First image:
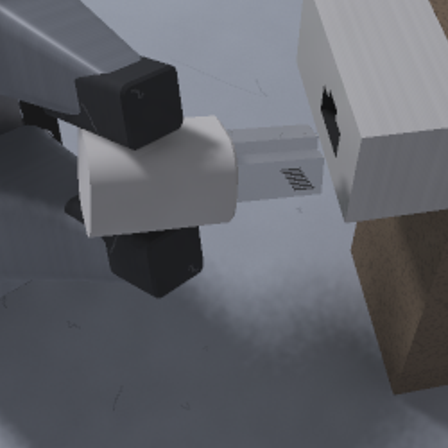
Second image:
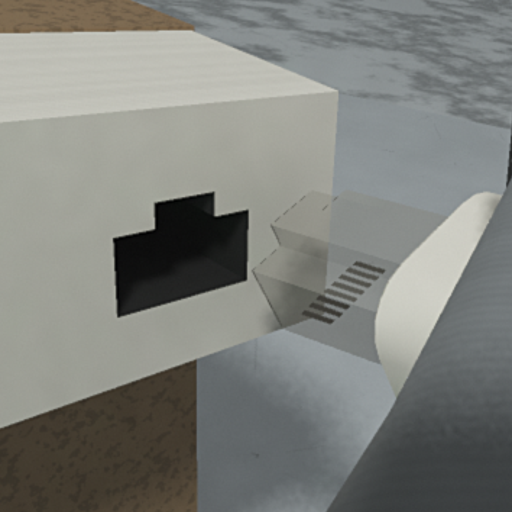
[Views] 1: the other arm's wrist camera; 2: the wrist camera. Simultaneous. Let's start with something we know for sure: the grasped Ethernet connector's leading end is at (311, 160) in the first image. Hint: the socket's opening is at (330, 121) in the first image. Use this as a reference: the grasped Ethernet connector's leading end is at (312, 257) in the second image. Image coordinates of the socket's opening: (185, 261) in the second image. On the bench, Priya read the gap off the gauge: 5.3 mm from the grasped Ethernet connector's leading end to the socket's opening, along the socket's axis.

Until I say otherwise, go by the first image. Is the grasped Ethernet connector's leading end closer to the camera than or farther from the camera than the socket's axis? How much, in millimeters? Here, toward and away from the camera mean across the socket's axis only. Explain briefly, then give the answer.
The first image: tip at (311, 160), socket at (330, 121)
The second image: tip at (312, 257), socket at (185, 261)
Let g be the gap along the axis, d the offset away from the first image's camera, and s the offset downward in the first image
s ≈ 6.2 mm
In the first image it looks 3.8 mm out along the axis: 0.97 g + 0.23 d = 3.8
In the second image it looks -5.7 mm across the axis (down is positive): 1.0 d - 0.02 s = -5.7
Solving: g = 5.2 mm, d = -5.6 mm
=> Closer, 5.6 mm

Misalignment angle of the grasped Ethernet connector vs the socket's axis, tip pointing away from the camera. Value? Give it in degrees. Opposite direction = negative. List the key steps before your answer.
If it were straight, the grasped Ethernet connector would be seen about 78° from end-on
It's seen about 70° from end-on
Its back end leans 78 - 70 = 8° closer to the camera, so its tip points farther from the camera
=> 8

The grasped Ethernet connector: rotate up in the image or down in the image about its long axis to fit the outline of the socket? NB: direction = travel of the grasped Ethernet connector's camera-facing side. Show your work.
Across its tip, its midline runs from (309, 183) to (313, 136)
Matched to the socket, that would run from (305, 176) to (317, 142)
So it's rolled about 24° up in the image
=> Down

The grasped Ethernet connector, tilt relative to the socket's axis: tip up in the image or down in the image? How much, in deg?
Down, 2°

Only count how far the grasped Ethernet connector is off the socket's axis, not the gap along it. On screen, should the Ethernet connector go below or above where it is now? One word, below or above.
above

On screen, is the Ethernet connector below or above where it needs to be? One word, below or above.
below
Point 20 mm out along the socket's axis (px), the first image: (216, 134)
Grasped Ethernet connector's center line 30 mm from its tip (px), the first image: (129, 175)
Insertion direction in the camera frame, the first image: [0.97, -0.10, 0.23]
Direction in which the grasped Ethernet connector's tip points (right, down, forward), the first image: [0.93, -0.05, 0.36]
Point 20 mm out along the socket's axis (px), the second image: (360, 361)
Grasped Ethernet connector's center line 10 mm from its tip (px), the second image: (401, 285)
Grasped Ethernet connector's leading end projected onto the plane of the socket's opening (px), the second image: (271, 235)
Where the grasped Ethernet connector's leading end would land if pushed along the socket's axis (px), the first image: (341, 156)
